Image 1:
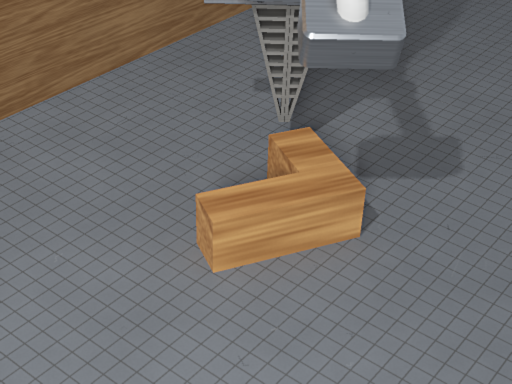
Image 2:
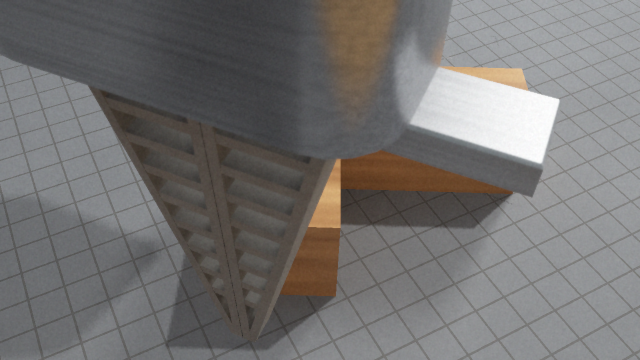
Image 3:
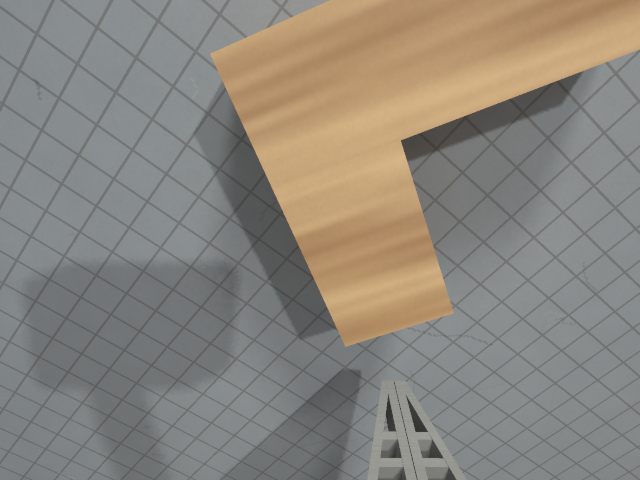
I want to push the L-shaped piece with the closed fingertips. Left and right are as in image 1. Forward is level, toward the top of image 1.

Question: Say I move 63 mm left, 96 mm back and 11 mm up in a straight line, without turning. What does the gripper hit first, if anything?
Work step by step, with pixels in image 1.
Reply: Path of the gripper's tip: (283, 119) to (166, 188)
Height above the table: 26 mm to 37 mm
Nothing is in the way.
Answer: Nothing
